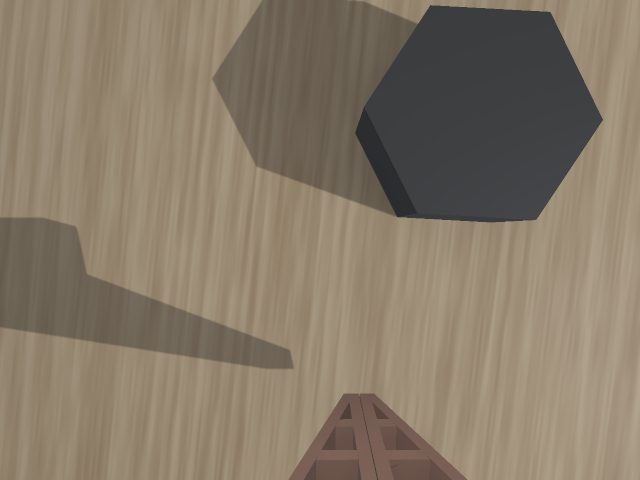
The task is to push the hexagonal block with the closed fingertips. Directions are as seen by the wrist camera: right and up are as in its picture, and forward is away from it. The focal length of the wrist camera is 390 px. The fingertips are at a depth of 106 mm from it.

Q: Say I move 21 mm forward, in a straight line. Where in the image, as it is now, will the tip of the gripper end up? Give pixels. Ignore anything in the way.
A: [352, 374]

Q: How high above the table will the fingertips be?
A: -7 mm

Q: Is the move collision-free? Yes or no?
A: No

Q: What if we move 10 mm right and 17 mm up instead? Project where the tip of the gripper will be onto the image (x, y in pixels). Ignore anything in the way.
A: [397, 341]
